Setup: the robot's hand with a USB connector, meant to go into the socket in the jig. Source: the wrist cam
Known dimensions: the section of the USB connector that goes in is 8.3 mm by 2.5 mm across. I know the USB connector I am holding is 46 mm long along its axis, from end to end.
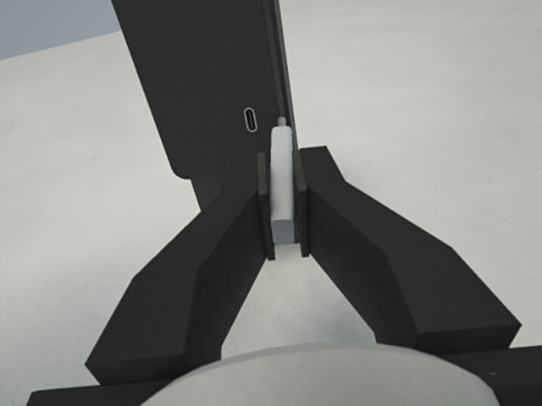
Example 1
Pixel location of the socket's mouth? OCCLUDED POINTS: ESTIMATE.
[250, 120]

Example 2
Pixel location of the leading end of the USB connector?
[282, 127]

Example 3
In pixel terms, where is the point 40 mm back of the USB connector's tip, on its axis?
[282, 215]

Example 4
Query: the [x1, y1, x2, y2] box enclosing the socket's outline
[245, 109, 255, 130]

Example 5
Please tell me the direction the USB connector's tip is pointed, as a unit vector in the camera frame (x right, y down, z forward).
[0.02, -0.70, 0.71]

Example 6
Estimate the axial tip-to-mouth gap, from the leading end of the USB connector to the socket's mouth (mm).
14.9 mm

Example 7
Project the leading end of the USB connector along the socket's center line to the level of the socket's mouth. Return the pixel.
[283, 109]

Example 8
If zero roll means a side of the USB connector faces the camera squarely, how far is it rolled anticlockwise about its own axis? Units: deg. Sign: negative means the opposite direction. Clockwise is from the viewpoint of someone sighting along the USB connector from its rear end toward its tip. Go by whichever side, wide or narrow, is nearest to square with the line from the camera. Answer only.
4

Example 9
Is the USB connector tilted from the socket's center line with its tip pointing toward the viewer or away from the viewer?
toward

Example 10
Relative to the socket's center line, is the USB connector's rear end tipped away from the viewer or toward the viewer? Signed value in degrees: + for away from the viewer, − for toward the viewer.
7

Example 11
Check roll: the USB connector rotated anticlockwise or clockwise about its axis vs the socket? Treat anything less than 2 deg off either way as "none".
clockwise

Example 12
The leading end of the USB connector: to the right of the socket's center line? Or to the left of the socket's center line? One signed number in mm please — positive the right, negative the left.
11.2

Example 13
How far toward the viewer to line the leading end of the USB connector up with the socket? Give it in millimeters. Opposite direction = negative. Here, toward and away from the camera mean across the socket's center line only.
-6.1

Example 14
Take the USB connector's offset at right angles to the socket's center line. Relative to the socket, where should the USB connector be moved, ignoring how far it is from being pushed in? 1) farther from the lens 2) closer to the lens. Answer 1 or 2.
1
